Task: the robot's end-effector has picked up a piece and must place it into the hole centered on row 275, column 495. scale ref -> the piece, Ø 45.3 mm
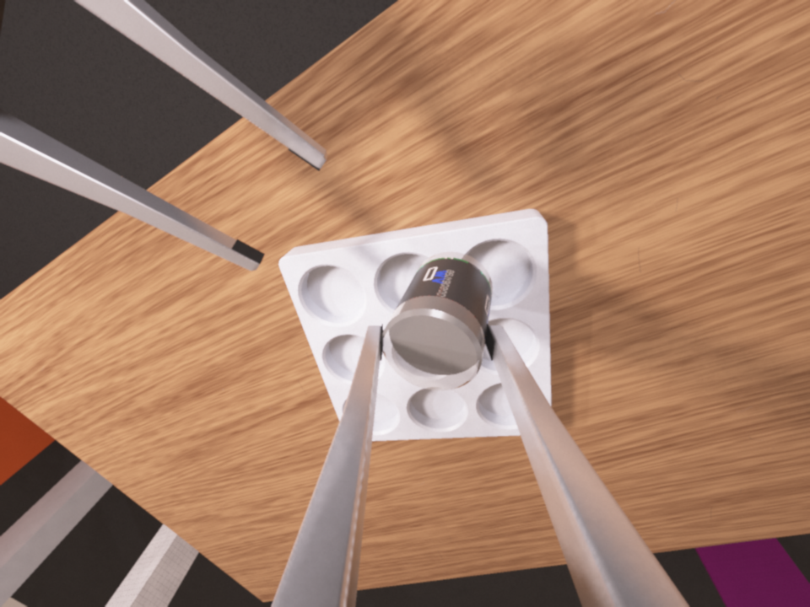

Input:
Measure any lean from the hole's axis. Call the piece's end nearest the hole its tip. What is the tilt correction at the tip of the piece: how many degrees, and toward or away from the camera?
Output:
2° away from the camera
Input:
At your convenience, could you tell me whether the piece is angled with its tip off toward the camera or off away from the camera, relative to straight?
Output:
Toward
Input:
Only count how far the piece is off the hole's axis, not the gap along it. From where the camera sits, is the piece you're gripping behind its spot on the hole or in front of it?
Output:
In front
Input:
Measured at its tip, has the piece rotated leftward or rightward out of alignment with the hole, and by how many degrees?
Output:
Rightward, 9°
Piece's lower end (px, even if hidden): x=453, y=286
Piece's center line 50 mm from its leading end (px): x=435, y=337
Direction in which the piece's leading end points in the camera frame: [0.27, -0.51, 0.81]
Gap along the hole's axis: 30 mm
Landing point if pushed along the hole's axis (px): x=453, y=266
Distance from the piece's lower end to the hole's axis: 28 mm
